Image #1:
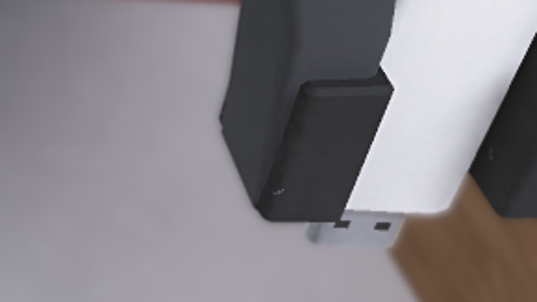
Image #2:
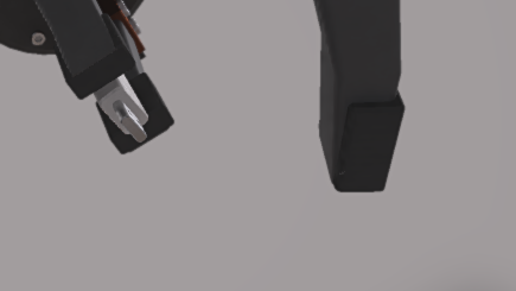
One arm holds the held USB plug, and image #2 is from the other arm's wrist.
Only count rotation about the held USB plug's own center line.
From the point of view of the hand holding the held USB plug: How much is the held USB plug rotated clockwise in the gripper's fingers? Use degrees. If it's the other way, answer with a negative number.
+5
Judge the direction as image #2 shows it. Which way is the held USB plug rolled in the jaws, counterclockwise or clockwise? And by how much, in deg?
Counterclockwise, 5°
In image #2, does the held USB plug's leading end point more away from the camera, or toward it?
Toward
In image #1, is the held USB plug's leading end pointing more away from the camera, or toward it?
Away
